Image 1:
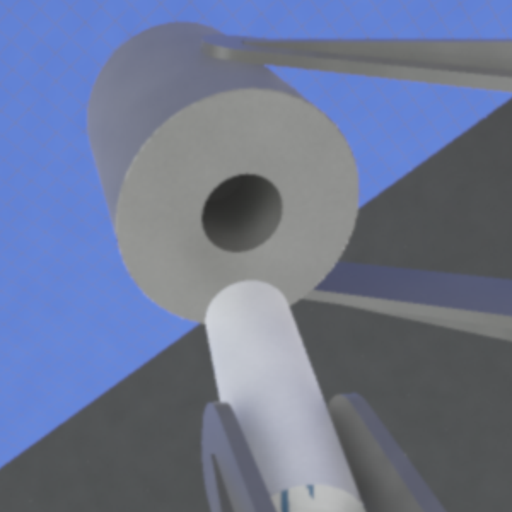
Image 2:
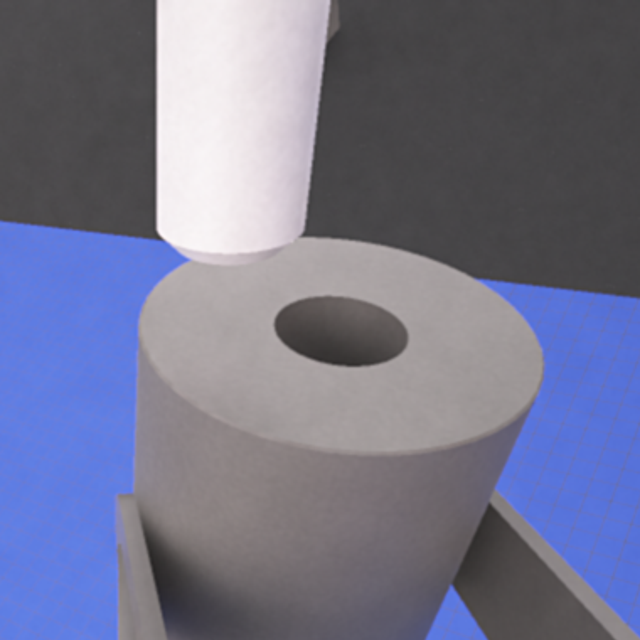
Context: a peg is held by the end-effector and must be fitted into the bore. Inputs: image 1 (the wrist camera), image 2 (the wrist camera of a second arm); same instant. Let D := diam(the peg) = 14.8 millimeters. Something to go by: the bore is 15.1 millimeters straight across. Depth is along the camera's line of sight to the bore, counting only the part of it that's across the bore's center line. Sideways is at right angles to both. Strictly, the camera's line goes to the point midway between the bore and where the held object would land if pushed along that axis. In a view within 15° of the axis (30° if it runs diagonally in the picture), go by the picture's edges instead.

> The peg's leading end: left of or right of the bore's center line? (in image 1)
Left

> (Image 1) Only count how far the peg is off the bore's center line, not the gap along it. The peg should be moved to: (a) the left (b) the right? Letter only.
b

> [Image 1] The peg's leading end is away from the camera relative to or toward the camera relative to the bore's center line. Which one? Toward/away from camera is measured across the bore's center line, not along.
Away

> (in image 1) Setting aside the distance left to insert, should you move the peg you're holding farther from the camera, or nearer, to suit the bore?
Nearer

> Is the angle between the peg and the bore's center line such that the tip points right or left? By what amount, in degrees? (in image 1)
Right, 6°

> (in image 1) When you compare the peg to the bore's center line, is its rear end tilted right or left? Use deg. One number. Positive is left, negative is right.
6
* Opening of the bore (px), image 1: [242, 214]
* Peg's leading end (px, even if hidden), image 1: [245, 312]
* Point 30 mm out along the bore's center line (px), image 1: [287, 283]
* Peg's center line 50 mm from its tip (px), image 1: [295, 491]
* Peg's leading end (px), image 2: [228, 244]
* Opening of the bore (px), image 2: [340, 329]
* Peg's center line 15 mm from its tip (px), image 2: [237, 85]
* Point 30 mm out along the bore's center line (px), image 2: [407, 39]
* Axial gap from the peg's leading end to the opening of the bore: 0.012 m
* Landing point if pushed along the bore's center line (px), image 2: [218, 340]
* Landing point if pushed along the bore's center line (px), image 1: [231, 285]
